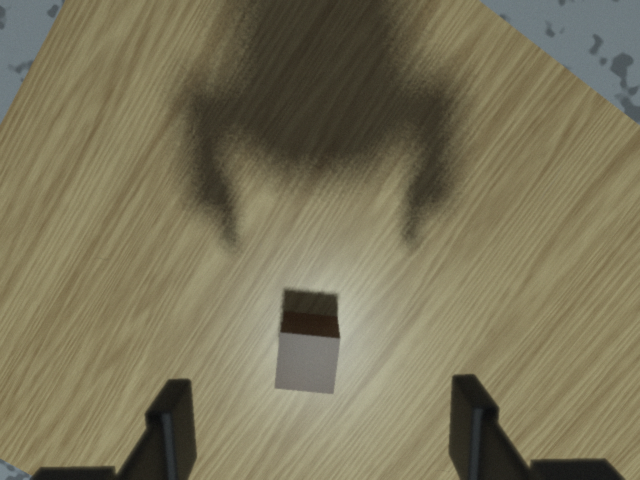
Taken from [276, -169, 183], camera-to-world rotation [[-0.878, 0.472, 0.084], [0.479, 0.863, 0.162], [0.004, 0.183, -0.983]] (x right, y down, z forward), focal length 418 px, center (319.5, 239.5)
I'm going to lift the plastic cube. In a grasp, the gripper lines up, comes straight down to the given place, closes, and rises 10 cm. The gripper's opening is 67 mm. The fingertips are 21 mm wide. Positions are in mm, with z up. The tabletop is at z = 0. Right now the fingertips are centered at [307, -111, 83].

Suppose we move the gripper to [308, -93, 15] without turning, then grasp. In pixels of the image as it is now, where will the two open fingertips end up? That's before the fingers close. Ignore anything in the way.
[259, 357] and [414, 354]

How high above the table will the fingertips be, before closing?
15 mm

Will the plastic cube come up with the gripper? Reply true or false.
true

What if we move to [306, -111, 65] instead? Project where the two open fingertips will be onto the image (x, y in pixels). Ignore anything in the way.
[214, 381] and [433, 378]
